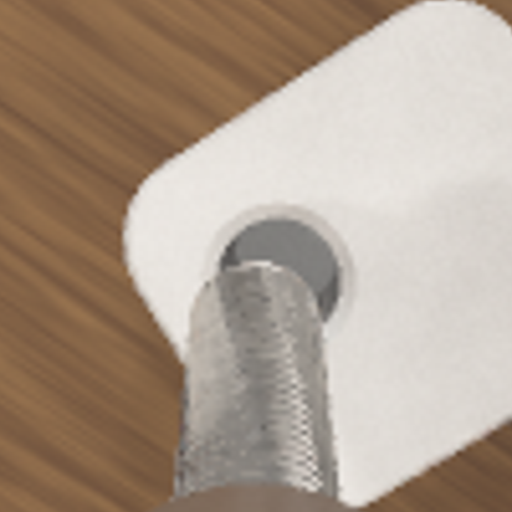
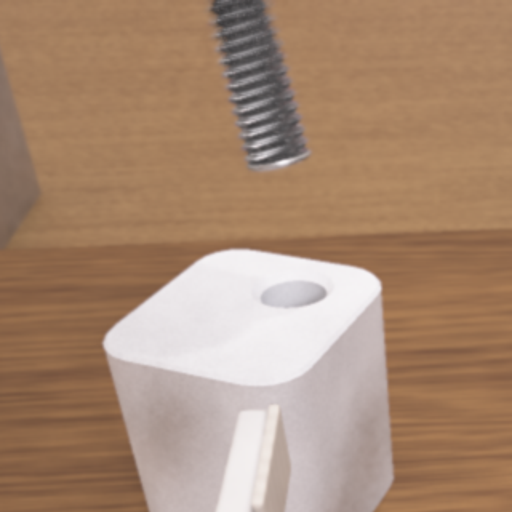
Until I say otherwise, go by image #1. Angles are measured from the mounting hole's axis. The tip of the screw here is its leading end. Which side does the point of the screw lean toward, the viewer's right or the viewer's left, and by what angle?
The viewer's left, 2°
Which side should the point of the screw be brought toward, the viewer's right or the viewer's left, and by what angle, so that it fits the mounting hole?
The viewer's right, 2°
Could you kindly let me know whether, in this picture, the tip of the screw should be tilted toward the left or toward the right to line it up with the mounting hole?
The tip should be tilted toward the right.
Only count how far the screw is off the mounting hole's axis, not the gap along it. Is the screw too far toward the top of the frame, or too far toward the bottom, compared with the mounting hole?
Too far toward the bottom
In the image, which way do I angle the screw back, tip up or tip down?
Tip down
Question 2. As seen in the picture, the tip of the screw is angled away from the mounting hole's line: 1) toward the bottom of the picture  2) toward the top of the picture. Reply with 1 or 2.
2
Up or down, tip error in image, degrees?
Up 13°
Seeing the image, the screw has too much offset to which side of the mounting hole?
The left
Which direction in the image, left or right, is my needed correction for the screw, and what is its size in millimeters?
Right, 1.6 mm
